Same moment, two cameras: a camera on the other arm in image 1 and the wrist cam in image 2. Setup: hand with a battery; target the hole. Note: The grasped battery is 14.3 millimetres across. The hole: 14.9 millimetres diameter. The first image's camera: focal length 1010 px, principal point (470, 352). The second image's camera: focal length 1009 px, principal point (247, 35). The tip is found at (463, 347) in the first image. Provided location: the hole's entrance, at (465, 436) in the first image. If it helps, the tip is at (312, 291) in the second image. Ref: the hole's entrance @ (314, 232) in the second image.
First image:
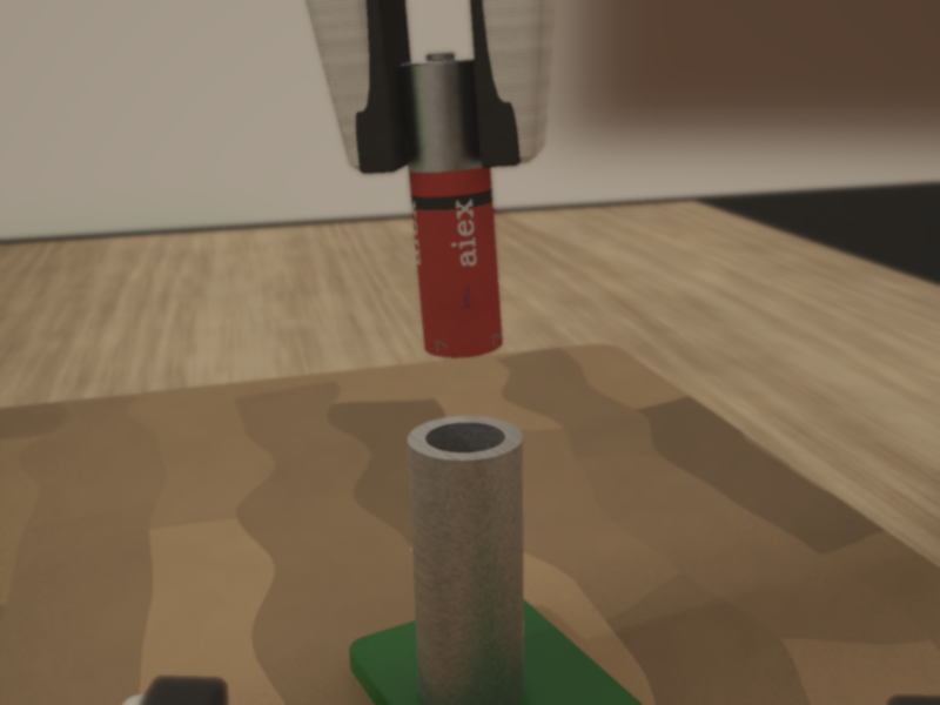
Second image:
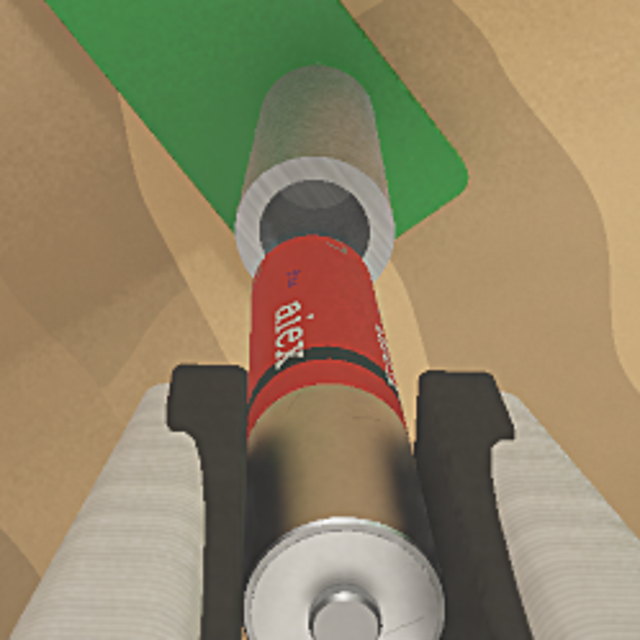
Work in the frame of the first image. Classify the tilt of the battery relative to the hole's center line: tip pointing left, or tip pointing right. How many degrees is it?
3° right
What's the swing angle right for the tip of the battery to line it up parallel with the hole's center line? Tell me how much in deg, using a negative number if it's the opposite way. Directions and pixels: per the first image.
-3
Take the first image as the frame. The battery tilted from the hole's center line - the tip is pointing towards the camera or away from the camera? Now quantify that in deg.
1° towards
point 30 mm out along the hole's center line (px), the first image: (461, 279)
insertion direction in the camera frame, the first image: [0.02, 0.95, 0.30]
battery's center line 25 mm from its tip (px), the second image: (324, 410)
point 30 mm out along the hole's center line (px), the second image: (311, 342)
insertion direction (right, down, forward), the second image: [0.07, -0.19, 0.98]
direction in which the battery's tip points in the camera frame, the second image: [0.02, -0.19, 0.98]
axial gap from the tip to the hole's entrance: 17.4 mm
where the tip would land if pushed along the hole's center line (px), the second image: (313, 234)
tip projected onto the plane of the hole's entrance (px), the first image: (465, 436)
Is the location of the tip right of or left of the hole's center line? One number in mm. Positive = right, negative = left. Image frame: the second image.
-0.1
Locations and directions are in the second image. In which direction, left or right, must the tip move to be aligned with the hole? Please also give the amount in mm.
0.1 mm right
